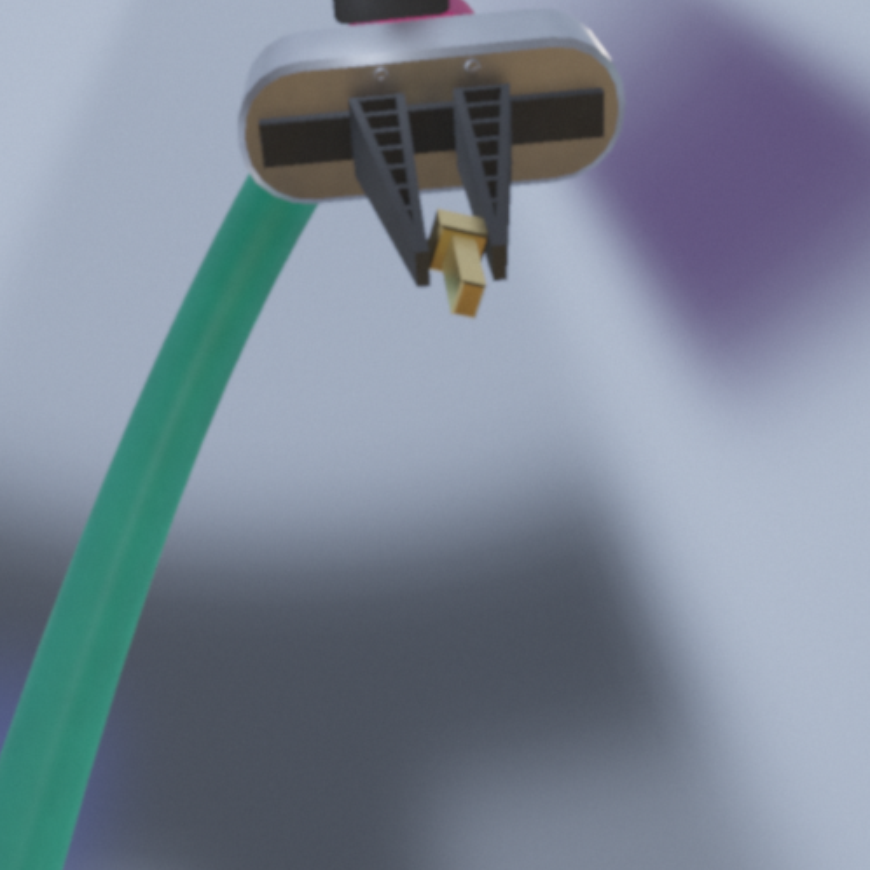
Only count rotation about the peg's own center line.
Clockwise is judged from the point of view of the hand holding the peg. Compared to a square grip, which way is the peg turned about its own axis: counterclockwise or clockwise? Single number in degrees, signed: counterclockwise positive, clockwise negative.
+19
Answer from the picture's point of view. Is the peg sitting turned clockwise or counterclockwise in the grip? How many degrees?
19 degrees clockwise
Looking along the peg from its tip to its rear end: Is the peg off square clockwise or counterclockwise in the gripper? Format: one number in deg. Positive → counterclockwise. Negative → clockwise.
-19
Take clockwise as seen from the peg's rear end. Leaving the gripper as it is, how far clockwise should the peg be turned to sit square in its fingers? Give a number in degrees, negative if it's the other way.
+19
